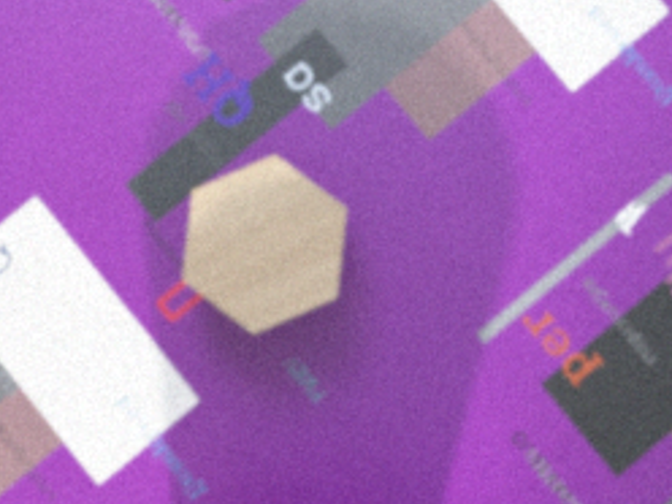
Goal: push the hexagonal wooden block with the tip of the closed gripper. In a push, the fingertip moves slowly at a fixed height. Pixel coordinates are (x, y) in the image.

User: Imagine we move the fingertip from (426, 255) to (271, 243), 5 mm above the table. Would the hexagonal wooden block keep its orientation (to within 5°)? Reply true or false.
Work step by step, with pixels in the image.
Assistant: In the image, it goes mostly left.
The center of mass is at (266, 242).
The push's line passes through the center of mass.
Pushing left, through the center of mass, slides it with almost no turn.
Answer: true
